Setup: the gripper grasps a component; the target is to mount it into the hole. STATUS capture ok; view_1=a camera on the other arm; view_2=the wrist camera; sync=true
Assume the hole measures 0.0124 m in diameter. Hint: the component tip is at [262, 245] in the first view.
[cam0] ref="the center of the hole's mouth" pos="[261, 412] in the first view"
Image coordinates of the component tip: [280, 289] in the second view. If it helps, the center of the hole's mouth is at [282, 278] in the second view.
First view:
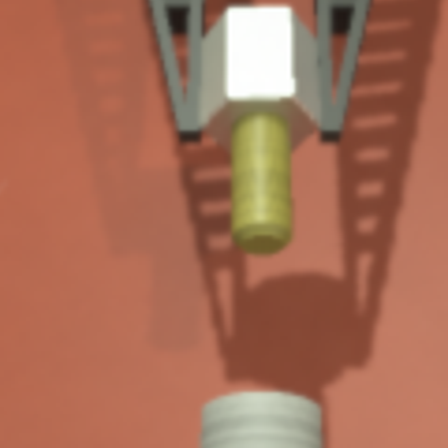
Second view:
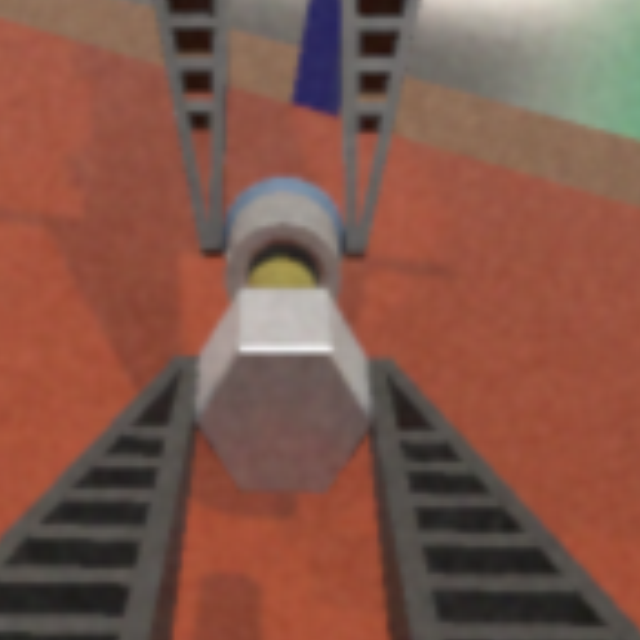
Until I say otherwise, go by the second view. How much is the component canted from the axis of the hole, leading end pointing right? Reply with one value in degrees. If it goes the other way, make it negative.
-0.9
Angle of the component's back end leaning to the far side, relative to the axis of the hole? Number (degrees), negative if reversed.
+0.8
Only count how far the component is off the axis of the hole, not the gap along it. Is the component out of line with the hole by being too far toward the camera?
Yes
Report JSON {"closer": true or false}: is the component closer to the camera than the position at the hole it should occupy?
{"closer": true}
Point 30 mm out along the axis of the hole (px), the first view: [261, 249]
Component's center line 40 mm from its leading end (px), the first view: [259, 53]
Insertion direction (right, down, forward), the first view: [0.00, 0.89, -0.45]
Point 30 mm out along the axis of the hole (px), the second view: [281, 348]
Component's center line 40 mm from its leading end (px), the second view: [283, 410]
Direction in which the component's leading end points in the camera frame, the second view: [0.01, -0.21, 0.98]
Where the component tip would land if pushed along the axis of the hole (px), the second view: [281, 233]
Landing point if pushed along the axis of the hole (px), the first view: [262, 395]
